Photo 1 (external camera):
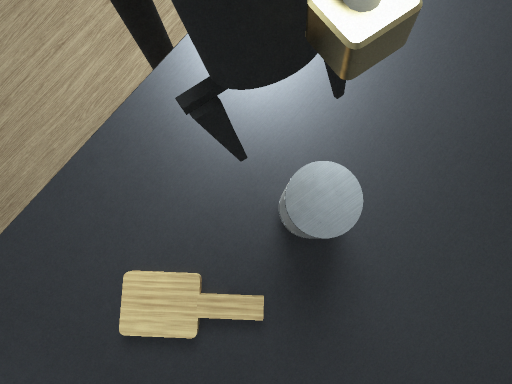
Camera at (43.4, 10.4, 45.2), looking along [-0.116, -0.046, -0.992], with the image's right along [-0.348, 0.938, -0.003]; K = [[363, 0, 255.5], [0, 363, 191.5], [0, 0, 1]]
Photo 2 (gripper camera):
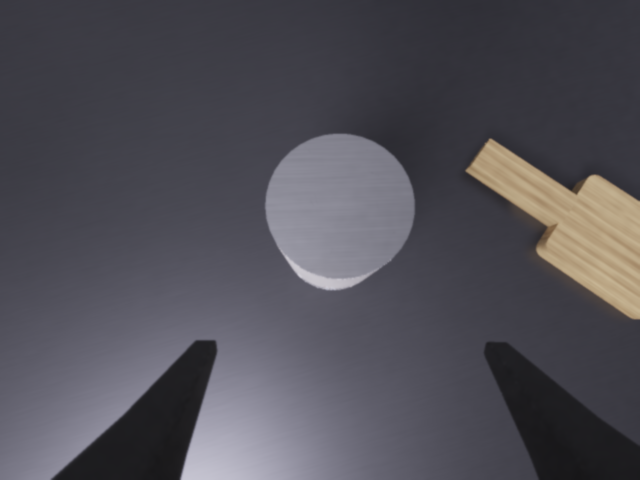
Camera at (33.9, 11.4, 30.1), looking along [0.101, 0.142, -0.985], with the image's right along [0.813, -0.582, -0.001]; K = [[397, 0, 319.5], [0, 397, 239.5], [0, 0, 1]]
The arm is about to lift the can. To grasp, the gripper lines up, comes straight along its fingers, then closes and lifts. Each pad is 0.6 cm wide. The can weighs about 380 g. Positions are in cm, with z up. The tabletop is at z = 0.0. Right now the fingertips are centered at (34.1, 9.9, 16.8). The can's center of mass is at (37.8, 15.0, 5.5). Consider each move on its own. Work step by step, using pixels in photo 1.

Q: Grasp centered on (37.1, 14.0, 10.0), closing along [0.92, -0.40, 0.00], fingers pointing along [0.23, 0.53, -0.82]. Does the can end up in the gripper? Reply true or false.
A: Open fingertips: (284, 222) and (344, 158)
Their height above the table: 10.0 cm
Way in: clear.
The fingers overlap it by 1.4 cm from their tips.
Width at the pads: 7.0 cm
Once gripped, the pads press on it about 15° from head-on.
Weight: about 380 g
Center of mass: (315, 204)
The pads can hold that.
Answer: true

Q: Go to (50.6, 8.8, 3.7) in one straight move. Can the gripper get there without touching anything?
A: Path of the gripper's tip: (291, 126) to (221, 293)
Height above the table: 16.8 cm to 3.7 cm
After 9.1 cm, a finger hits the can at (292, 184).
Answer: No

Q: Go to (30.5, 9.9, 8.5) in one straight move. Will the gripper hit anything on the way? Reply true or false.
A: Path of the gripper's tip: (291, 126) to (295, 119)
Height above the table: 16.8 cm to 8.5 cm
Nothing is in the way.
Answer: false

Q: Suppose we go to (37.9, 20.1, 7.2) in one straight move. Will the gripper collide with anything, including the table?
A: Path of the gripper's tip: (291, 126) to (362, 221)
Height above the table: 16.8 cm to 7.2 cm
After 8.7 cm, a finger hits the can at (298, 212).
Answer: Yes
